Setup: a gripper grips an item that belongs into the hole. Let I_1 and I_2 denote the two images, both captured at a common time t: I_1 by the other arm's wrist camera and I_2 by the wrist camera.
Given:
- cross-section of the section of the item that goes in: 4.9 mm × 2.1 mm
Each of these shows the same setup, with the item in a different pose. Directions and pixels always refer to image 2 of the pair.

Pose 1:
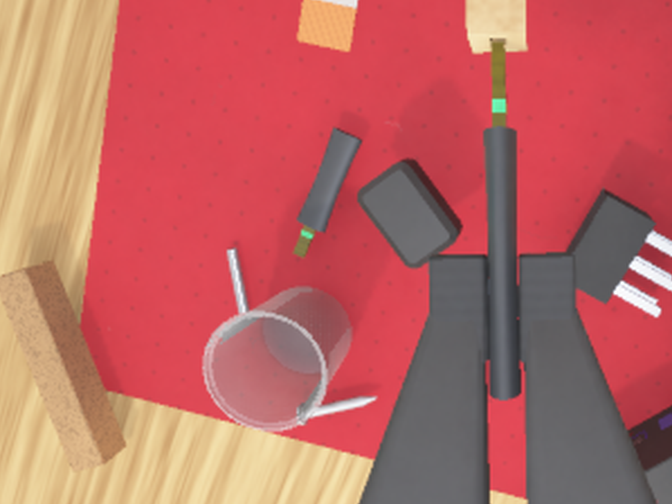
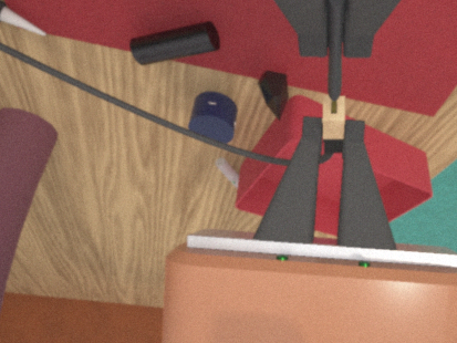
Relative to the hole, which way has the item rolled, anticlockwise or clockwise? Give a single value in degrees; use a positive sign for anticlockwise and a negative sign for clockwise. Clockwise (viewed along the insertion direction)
0
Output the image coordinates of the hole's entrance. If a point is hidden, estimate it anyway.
[334, 108]
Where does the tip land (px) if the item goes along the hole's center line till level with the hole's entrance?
[334, 108]

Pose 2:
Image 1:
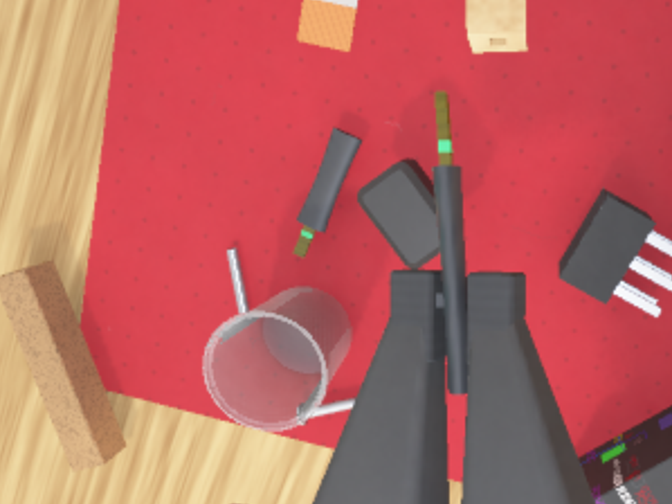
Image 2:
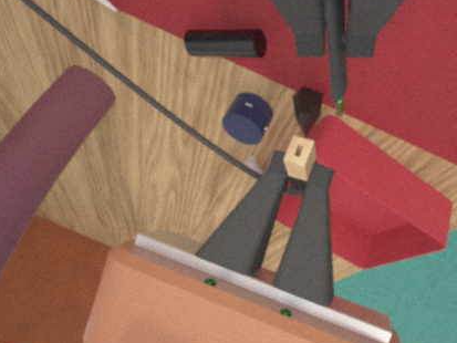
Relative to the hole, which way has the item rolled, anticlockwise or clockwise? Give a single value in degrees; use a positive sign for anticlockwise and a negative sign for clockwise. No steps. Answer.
0
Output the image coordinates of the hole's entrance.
[298, 150]
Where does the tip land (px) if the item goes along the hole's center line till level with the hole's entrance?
[340, 117]

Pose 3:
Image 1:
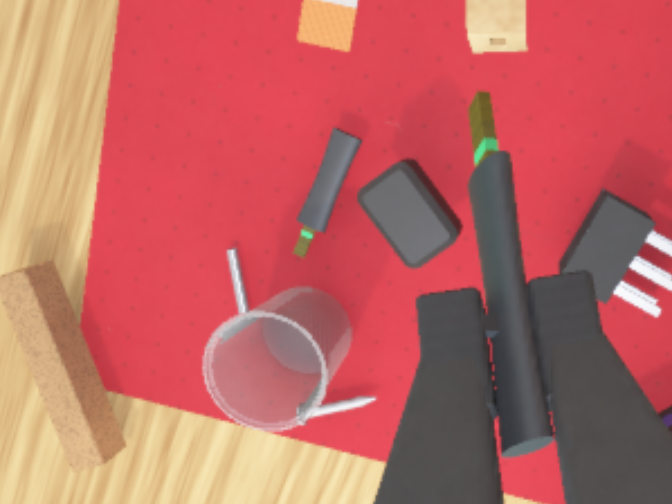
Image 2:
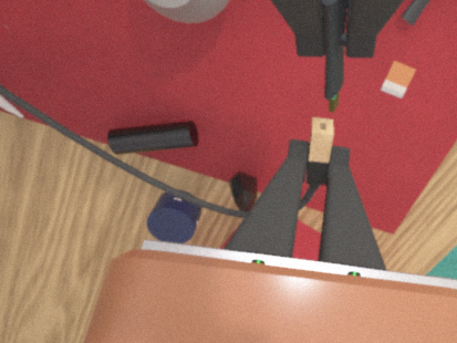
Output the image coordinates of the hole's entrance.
[322, 125]
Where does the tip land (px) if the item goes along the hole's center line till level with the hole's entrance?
[330, 125]

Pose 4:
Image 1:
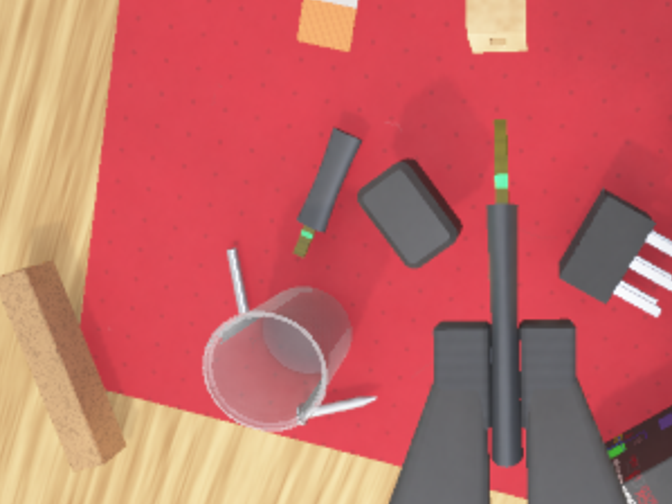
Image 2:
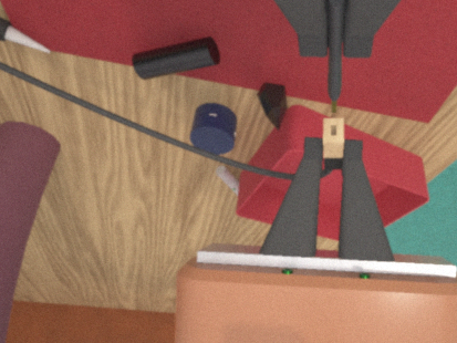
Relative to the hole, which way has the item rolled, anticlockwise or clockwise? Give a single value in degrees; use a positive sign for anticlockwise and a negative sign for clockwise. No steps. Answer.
-1
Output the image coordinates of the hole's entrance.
[333, 130]
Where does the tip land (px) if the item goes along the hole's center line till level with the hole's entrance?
[333, 123]
